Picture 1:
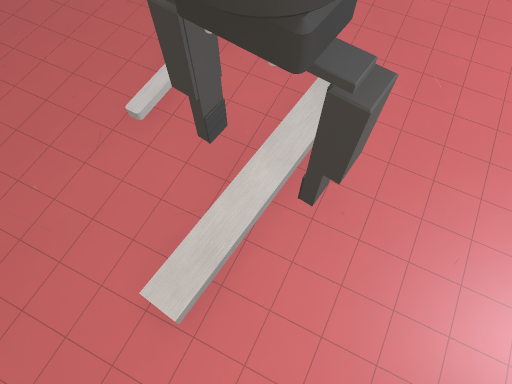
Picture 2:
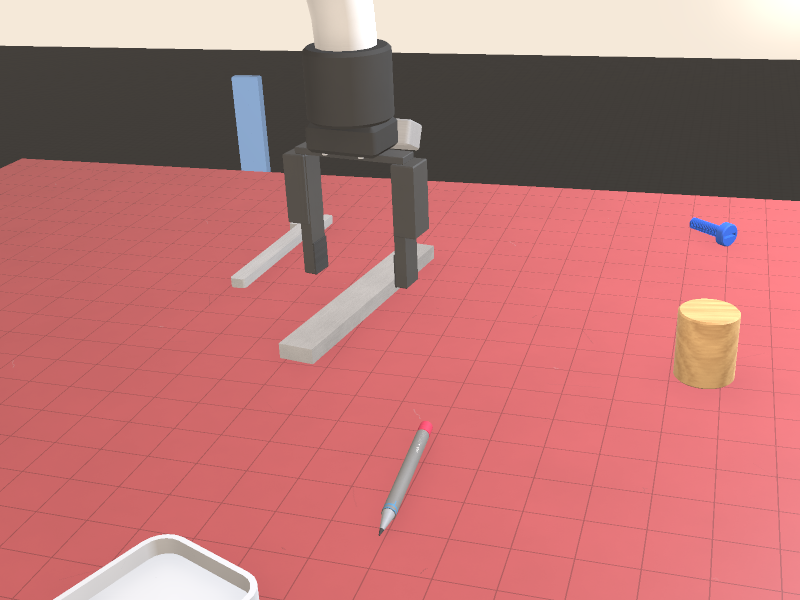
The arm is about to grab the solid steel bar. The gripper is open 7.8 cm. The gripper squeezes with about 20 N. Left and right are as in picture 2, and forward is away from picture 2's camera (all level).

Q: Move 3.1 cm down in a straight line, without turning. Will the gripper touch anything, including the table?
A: Yes
